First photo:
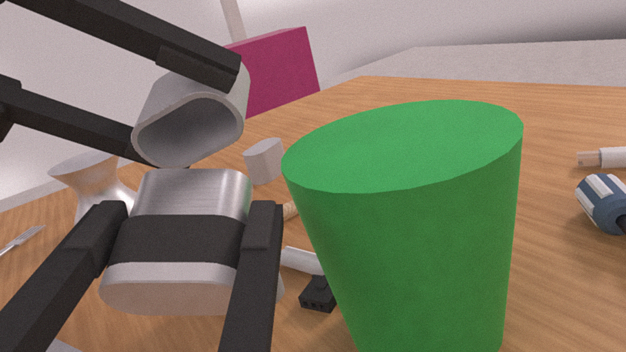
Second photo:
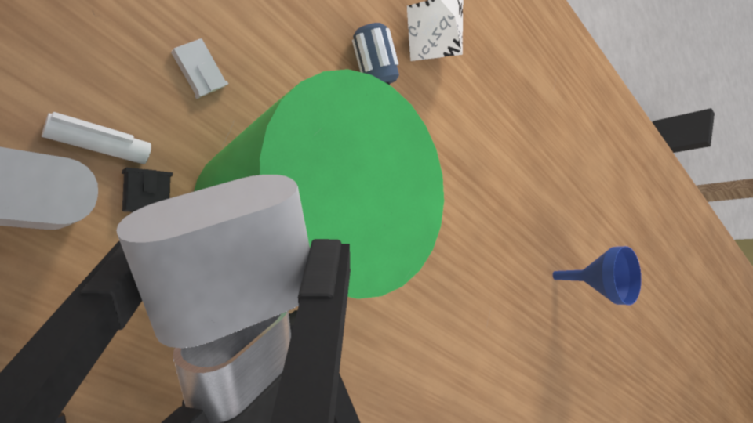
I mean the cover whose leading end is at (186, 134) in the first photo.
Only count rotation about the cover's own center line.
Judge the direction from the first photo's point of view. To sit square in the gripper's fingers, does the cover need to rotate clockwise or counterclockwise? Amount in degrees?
30° counterclockwise
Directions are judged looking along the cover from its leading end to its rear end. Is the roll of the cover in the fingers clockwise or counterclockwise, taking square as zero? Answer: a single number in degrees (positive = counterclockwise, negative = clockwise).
-30
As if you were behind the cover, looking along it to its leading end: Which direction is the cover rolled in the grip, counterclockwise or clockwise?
Counterclockwise
